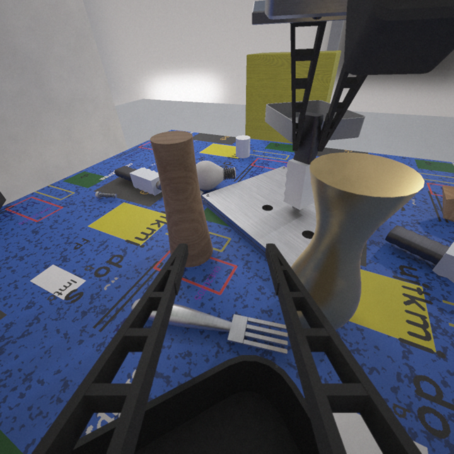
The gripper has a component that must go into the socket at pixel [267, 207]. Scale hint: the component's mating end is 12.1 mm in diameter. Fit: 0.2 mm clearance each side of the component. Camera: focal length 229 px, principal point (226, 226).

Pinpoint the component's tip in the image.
(297, 206)

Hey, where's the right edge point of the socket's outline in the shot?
(273, 208)

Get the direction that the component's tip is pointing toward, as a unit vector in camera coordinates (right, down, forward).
[0.06, 0.80, 0.60]

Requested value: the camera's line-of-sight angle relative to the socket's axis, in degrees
57 degrees

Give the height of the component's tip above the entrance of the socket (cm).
0.24 cm

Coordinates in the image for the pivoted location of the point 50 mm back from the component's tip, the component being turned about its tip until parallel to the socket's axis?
(305, 163)

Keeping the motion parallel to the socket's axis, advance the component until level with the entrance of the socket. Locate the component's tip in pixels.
(297, 208)

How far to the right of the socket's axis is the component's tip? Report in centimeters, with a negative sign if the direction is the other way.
3.23

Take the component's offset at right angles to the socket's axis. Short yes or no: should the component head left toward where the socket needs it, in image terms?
Yes
